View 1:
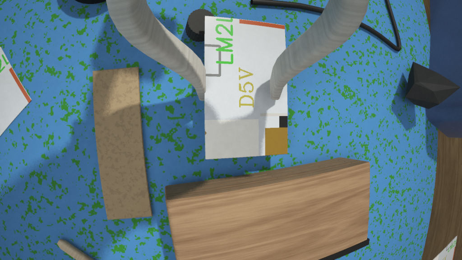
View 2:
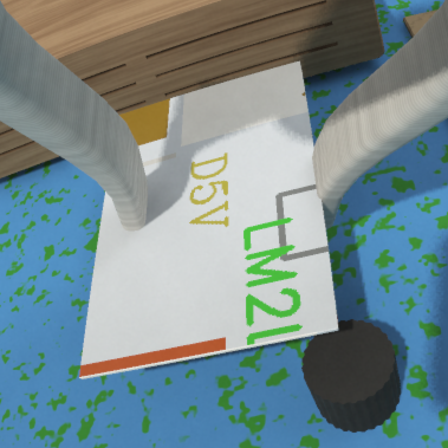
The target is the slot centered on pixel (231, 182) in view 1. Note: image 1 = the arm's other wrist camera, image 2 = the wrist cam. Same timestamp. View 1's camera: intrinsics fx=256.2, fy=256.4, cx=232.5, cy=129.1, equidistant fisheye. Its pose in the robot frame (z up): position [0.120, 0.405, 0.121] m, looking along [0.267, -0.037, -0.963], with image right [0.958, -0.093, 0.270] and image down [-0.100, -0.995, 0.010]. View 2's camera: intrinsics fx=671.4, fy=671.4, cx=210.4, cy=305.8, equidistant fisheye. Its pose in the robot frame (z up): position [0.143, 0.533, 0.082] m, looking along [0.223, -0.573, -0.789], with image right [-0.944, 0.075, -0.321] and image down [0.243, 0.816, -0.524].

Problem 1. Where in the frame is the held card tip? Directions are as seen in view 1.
[248, 156]
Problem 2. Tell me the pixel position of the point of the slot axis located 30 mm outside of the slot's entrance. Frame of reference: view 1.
[227, 133]
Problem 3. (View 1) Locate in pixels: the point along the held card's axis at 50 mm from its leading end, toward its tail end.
[247, 74]
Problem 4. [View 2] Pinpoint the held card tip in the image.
[206, 88]
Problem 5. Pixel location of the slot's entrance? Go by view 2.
[242, 48]
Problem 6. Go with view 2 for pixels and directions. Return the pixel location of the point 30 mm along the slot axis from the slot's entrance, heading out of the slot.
[255, 111]
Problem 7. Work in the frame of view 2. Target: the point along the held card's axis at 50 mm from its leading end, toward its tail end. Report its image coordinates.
[203, 219]
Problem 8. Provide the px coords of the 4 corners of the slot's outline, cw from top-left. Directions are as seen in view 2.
[158, 74], [328, 22], [329, 25], [160, 77]
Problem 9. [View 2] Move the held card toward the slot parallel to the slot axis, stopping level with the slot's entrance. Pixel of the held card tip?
[202, 59]
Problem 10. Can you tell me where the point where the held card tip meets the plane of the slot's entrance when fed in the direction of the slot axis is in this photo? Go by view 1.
[250, 179]
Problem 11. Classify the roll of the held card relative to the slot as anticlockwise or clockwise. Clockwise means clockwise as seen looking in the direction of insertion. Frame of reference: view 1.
Anticlockwise
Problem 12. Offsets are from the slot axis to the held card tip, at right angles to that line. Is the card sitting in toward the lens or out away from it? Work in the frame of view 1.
out
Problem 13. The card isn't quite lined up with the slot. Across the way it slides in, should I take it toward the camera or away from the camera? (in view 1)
toward
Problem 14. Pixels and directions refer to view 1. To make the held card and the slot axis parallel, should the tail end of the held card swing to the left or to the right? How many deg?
Left, 5°
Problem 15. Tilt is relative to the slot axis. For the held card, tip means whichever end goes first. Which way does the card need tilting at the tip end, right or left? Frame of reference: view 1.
Right
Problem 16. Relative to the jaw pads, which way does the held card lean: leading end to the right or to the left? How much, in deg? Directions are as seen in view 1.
0°
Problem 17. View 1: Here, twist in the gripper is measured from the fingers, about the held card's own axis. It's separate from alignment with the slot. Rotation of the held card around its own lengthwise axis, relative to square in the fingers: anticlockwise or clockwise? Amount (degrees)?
Anticlockwise, 19°
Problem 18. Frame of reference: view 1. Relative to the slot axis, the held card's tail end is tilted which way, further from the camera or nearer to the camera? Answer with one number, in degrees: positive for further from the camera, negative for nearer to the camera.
-1
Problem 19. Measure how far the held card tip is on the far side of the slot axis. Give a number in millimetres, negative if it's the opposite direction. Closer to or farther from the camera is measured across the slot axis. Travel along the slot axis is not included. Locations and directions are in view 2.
1.5
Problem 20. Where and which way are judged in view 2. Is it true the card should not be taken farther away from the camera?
Yes
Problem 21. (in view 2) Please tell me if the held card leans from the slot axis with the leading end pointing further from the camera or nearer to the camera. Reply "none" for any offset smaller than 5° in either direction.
none
